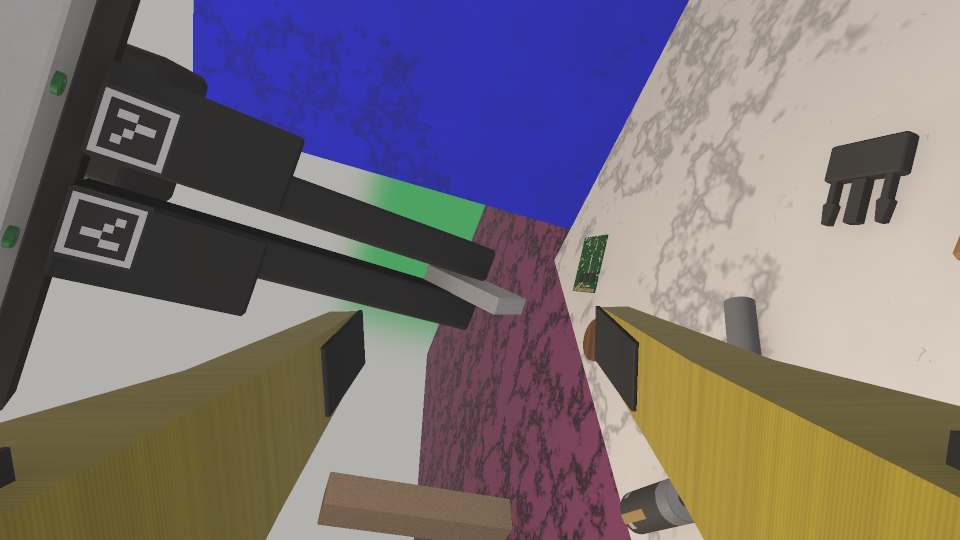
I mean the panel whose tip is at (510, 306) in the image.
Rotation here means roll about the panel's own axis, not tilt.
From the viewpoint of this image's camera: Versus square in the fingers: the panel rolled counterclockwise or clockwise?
counterclockwise
